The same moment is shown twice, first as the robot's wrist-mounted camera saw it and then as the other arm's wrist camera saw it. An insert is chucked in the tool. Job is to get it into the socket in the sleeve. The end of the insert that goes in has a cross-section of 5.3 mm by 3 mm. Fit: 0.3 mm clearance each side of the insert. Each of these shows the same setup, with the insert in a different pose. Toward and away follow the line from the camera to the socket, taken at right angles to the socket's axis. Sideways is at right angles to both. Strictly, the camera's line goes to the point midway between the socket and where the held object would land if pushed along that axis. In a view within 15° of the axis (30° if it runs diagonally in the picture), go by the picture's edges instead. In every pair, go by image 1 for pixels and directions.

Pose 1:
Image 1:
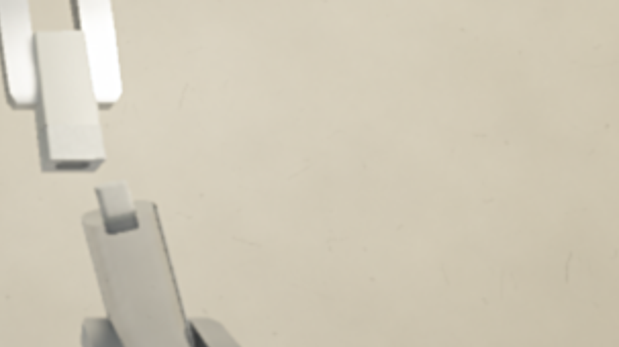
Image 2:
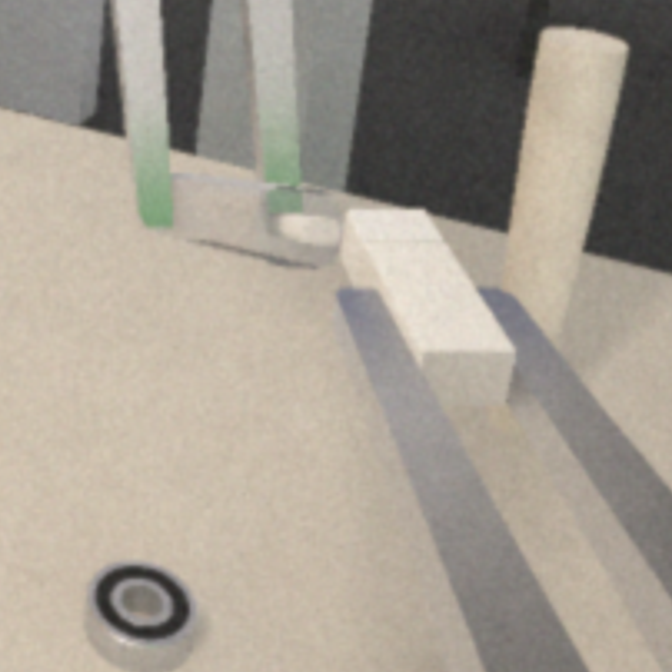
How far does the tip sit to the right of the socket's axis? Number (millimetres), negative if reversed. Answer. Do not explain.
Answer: 5.5
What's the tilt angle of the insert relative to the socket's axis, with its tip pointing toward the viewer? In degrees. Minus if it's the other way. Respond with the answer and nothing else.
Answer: 31
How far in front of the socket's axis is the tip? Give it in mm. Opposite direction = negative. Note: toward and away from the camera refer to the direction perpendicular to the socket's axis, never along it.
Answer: -3.2
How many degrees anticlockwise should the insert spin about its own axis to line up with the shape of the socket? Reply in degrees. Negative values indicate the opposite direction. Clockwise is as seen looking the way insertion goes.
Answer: -9
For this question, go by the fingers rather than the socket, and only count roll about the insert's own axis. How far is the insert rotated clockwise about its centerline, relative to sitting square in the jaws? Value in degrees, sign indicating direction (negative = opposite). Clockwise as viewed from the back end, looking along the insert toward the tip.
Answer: -5
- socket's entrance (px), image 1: (72, 165)
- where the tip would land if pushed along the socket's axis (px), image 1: (107, 168)
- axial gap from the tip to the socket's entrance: 2.8 mm

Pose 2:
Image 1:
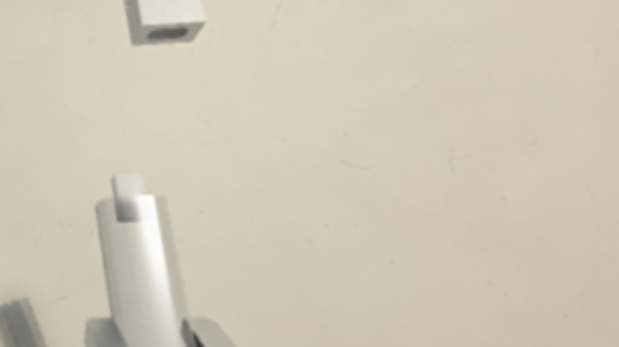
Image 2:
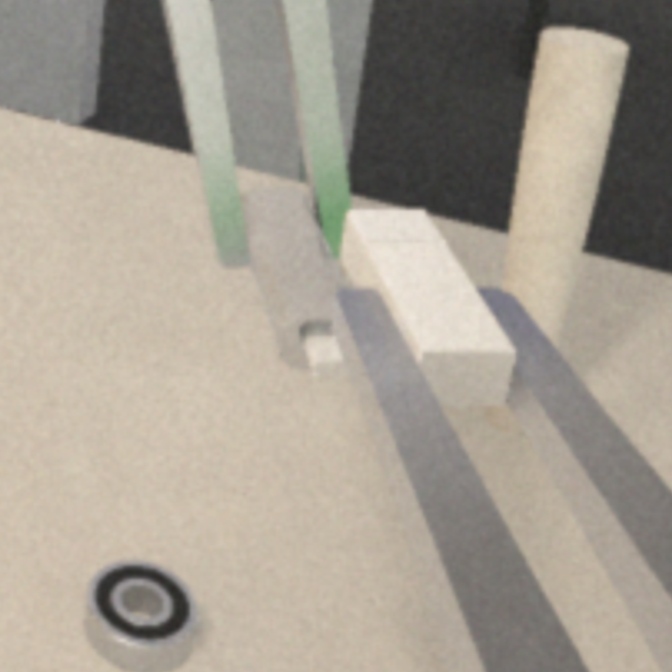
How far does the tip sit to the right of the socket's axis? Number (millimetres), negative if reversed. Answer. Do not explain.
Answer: -10.4
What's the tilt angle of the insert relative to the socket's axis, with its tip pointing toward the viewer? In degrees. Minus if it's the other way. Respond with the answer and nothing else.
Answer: -2
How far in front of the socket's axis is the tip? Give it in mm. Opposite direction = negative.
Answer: -29.1
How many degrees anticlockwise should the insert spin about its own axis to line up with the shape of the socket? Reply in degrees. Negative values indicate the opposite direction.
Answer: 1
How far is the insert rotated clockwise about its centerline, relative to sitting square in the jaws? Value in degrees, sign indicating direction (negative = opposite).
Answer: -5
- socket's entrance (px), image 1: (167, 33)
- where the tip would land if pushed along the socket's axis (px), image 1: (114, 109)
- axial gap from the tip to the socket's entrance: 13.6 mm

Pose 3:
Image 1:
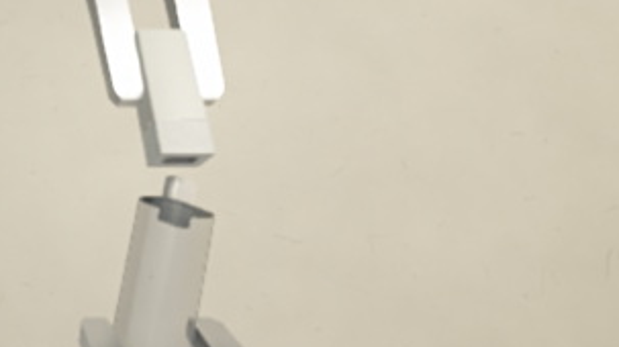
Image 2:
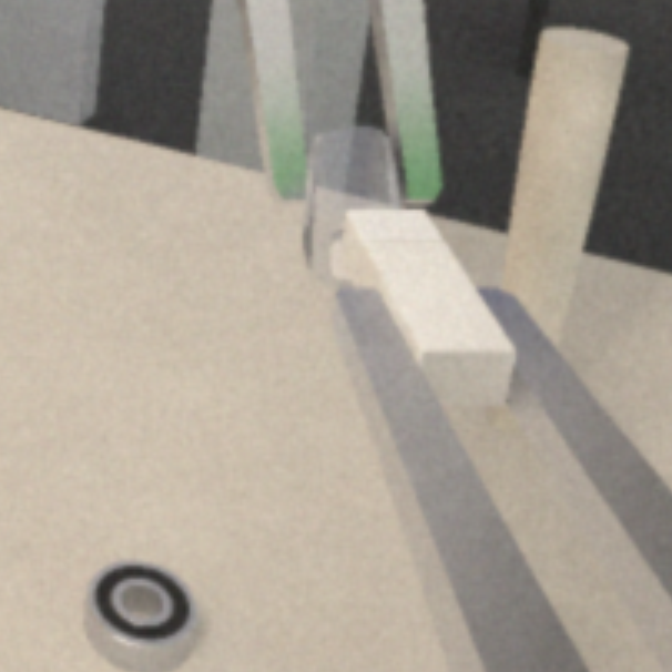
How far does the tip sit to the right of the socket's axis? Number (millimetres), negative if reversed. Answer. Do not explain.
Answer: -0.5
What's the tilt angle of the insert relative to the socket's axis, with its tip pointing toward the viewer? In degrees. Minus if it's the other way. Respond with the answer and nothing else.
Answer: 1
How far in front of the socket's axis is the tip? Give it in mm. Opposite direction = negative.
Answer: -6.0
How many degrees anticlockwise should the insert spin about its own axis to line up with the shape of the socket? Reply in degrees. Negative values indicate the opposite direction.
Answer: 18
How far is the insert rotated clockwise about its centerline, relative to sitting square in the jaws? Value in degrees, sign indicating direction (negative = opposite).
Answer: 16
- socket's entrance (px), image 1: (180, 160)
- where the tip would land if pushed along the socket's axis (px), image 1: (179, 171)
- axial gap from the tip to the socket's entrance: 1.7 mm

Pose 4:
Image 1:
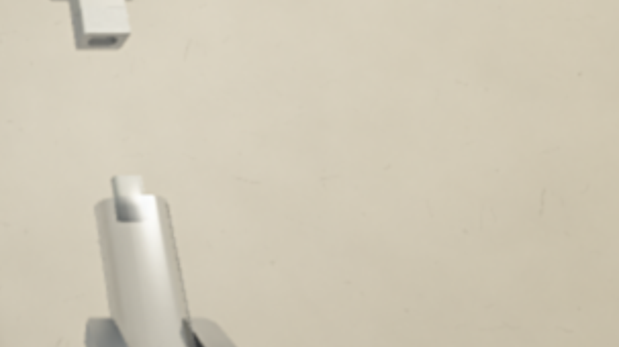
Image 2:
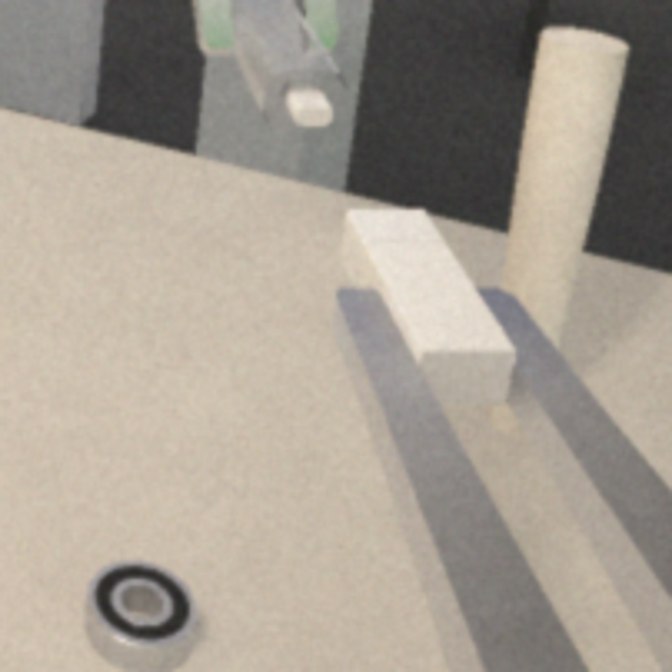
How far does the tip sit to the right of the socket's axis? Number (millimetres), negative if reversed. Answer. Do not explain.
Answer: 0.0
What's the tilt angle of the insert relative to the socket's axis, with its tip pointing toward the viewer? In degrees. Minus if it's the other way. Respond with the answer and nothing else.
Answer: 0
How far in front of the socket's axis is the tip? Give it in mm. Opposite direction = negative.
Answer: 0.0
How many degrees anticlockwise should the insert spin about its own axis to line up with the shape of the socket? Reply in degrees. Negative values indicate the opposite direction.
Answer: 0
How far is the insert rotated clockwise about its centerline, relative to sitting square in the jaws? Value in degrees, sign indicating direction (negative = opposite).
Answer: 0
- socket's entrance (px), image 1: (102, 41)
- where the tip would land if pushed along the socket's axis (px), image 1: (102, 41)
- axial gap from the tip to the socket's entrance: 28.7 mm
